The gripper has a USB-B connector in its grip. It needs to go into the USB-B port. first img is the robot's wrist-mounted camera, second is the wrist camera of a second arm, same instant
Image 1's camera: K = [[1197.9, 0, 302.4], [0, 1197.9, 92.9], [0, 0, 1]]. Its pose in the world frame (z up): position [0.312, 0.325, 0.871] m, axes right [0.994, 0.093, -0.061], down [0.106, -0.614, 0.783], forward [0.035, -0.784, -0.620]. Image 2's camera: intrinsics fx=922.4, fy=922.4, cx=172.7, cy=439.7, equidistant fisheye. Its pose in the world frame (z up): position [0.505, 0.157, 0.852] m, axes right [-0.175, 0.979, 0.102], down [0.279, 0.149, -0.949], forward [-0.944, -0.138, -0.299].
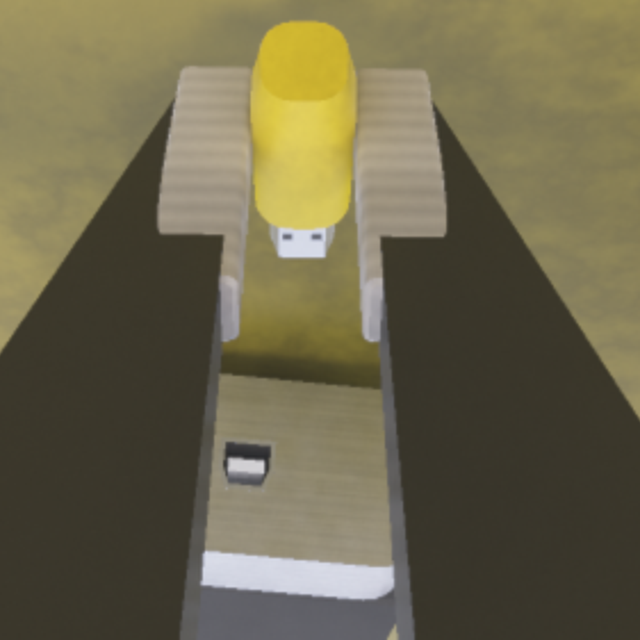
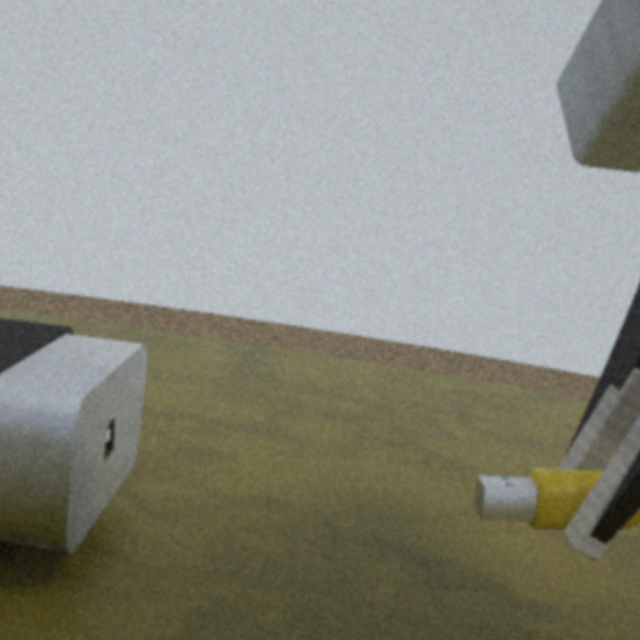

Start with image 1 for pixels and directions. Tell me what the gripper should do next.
Tilt the USB-B connector's rear end 4.3° right and 5.0° farther from the camera, pivoting on its tip. Turn it 3.2° clockwise, as seen from its rear end. Move the USB-B connector 3 mm left. Then slide it straight in.
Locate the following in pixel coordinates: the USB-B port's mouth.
(246, 464)
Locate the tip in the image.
(302, 231)
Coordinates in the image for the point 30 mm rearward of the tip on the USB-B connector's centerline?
(303, 100)
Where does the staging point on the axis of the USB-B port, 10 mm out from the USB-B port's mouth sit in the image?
(249, 442)
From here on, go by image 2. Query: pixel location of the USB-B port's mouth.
(109, 438)
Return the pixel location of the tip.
(479, 496)
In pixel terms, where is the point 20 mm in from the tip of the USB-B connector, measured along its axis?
(566, 499)
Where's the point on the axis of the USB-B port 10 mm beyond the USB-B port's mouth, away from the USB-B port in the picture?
(154, 445)
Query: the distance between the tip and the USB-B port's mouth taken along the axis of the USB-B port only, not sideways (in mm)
81 mm
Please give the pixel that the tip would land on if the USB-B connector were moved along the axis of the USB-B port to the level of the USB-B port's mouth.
(107, 439)
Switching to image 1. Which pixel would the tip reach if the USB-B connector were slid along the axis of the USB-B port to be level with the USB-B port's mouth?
(260, 467)
